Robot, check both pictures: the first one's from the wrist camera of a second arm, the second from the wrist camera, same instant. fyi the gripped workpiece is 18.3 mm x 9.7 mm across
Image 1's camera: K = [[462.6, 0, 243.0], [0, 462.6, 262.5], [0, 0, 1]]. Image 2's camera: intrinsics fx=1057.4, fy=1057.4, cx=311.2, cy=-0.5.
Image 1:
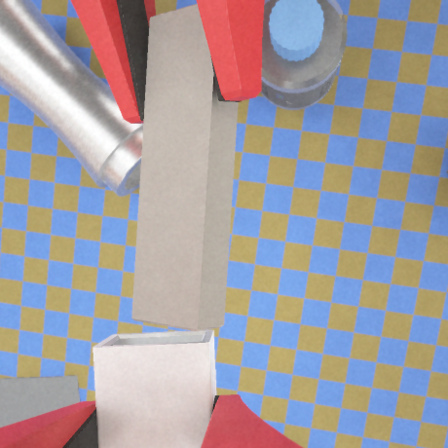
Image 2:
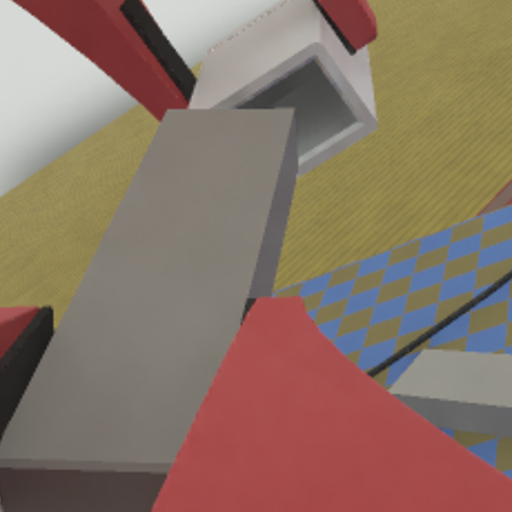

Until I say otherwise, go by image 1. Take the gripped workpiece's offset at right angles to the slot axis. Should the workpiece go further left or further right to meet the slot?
left
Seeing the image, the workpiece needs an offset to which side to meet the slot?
The left
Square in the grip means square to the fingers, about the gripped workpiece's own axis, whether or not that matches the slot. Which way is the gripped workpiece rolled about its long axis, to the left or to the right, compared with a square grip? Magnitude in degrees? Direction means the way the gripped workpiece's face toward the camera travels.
0.2° right
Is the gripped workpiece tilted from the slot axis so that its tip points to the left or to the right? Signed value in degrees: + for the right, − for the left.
-6.2
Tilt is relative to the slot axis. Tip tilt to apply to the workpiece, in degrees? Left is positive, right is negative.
-6.2°
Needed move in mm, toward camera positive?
-4.4 mm
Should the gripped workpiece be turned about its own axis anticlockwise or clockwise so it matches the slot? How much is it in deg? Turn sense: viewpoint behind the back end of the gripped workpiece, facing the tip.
31.3° anticlockwise
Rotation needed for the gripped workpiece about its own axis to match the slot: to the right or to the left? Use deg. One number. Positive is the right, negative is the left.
31.3
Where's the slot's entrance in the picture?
[157, 338]
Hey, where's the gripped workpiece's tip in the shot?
[177, 324]
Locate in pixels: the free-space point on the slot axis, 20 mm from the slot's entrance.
[153, 250]
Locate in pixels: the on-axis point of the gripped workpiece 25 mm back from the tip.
[184, 211]
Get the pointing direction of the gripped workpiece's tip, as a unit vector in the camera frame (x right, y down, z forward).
[-0.06, 1.00, 0.01]
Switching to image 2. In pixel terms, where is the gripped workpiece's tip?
[234, 137]
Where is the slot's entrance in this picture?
[279, 128]
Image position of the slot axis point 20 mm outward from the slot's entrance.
[273, 189]
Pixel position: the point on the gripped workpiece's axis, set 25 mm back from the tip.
[200, 233]
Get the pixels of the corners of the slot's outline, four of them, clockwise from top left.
[200, 132], [314, 60], [358, 123], [245, 192]
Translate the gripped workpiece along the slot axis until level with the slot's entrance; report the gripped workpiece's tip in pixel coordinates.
[236, 128]
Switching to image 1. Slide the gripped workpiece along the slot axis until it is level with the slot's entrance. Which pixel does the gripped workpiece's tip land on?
[178, 339]
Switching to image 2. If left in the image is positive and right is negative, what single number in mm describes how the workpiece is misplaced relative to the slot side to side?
+6.3 mm
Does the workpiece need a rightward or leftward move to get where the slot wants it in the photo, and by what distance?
Rightward, 6.3 mm
